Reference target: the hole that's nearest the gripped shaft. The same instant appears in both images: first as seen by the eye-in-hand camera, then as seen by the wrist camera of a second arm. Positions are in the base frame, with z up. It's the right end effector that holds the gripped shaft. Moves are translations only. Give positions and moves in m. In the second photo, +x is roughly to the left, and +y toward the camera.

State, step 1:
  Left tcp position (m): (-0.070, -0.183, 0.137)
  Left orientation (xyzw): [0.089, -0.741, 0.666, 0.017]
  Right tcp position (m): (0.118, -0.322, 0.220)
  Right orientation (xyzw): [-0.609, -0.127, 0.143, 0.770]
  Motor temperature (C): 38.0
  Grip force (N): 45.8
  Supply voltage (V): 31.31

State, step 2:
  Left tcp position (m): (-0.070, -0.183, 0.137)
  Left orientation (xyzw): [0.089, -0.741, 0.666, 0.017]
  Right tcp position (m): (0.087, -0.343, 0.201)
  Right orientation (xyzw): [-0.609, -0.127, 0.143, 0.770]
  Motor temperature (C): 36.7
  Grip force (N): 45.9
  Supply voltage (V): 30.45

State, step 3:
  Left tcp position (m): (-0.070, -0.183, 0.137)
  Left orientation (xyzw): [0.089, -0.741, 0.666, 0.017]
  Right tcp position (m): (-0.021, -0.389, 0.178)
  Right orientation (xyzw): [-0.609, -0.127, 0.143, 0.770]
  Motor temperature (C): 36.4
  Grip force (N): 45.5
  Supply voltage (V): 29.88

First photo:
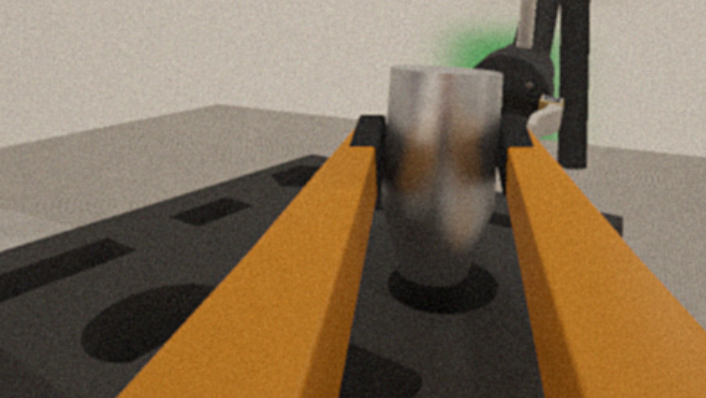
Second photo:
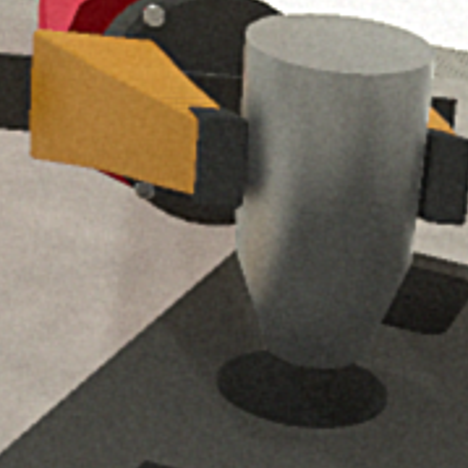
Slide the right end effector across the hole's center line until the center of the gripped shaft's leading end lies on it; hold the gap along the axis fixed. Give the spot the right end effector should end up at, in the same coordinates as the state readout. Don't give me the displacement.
(-0.020, -0.383, 0.178)
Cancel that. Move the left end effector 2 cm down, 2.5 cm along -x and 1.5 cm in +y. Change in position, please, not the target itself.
(-0.025, 0.015, -0.020)
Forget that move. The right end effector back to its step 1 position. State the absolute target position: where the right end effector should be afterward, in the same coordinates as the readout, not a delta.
(0.118, -0.322, 0.220)
